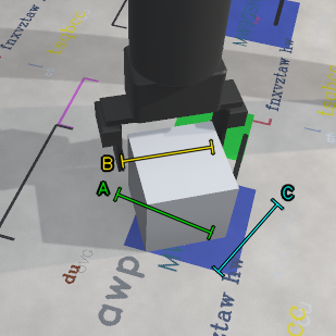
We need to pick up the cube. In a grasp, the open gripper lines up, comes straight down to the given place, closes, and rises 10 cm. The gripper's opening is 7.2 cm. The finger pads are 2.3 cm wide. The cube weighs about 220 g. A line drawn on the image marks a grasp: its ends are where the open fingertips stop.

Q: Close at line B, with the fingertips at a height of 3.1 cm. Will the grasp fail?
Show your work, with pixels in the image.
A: Open fingertips: (122, 161) and (212, 147)
Way in: clear.
The fingers overlap it by 3.2 cm from their tips.
Width at the pads: 6.2 cm
Once gripped, the pads press on it head-on.
Weight: about 220 g
Center of mass: (178, 187), 3.0 cm horizontally from the middle of where it's gripped
The pads can hold that.
Answer: No
